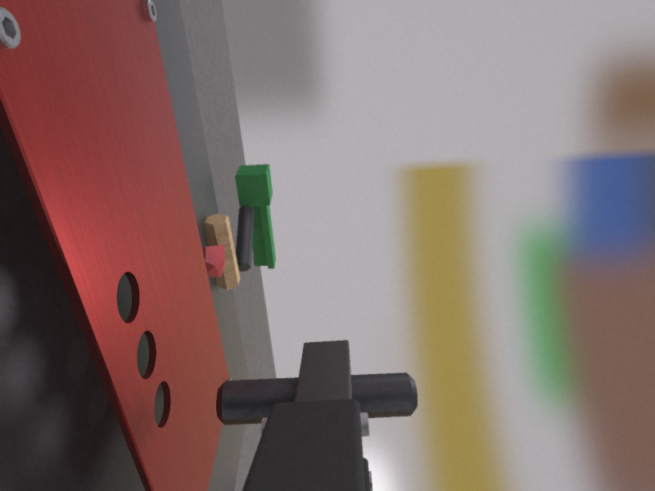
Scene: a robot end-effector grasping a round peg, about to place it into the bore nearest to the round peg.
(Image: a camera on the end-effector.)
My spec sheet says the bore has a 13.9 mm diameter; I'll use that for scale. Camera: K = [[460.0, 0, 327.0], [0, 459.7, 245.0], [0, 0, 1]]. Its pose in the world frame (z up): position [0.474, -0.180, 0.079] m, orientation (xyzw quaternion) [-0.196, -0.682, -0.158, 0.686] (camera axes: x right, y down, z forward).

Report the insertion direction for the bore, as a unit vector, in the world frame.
[0.00, 0.00, -1.00]

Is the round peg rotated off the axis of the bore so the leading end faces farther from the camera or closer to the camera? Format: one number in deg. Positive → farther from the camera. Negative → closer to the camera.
-3

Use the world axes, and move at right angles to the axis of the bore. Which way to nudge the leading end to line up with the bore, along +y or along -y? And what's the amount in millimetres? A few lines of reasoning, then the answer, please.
Move down in the image ≈ -0.5 mm, along [0.73, 0.68, 0.00]
Move farther from the camera ≈ 0.4 mm, along [-0.68, 0.73, 0.00]
y: -0.5 × 0.68 + 0.4 × 0.73 = 0.0 mm
Answer: 0.0 mm

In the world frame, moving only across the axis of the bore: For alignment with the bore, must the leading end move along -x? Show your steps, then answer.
Move down in the image ≈ -0.5 mm, along [0.73, 0.68, 0.00]
Move farther from the camera ≈ 0.4 mm, along [-0.68, 0.73, 0.00]
x: -0.5 × 0.73 + 0.4 × -0.68 = -0.6 mm
Answer: yes
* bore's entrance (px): [162, 404]
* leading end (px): [219, 402]
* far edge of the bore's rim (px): [170, 403]
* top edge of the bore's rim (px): [164, 381]
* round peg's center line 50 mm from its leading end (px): [378, 395]
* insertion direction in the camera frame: [-1.00, 0.05, 0.01]
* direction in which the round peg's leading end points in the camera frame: [-1.00, 0.03, -0.05]
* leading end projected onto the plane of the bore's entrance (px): [162, 405]
